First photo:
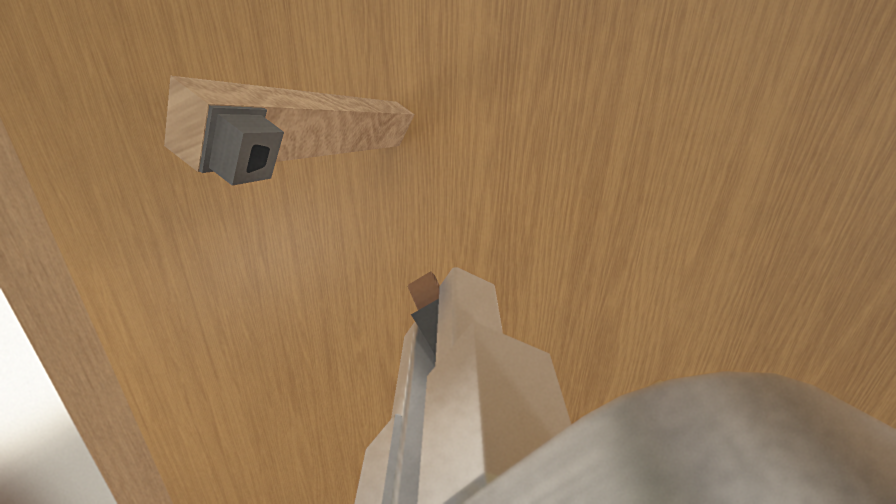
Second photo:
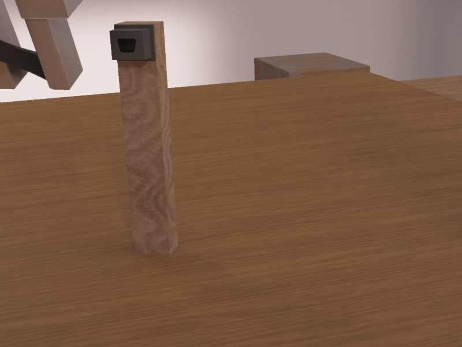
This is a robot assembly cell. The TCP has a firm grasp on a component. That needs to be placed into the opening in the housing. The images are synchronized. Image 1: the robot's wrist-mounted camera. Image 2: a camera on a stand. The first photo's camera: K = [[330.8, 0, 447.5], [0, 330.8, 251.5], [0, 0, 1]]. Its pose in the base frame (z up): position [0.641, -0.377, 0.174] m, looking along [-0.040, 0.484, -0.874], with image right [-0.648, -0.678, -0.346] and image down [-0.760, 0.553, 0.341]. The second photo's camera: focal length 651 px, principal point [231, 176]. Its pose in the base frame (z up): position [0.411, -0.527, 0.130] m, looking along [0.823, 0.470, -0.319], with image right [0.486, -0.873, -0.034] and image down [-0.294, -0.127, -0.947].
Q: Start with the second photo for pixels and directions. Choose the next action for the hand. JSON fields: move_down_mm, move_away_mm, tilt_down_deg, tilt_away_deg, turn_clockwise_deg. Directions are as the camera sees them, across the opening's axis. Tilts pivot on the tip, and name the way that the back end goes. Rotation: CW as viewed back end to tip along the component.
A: {"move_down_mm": -3.3, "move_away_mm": -2.8, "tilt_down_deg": 28, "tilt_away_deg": -8, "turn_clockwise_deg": -19}
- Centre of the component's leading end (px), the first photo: [422, 279]
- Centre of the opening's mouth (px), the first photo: [258, 158]
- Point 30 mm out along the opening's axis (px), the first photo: [325, 208]
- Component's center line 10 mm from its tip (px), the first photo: [434, 305]
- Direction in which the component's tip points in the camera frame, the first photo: [-0.42, -0.85, 0.32]
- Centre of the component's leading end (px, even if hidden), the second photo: [64, 74]
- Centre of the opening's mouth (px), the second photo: [126, 45]
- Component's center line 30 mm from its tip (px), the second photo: [14, 55]
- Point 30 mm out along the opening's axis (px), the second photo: [104, 53]
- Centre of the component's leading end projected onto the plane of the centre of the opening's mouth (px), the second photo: [124, 52]
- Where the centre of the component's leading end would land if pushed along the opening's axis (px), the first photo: [267, 161]
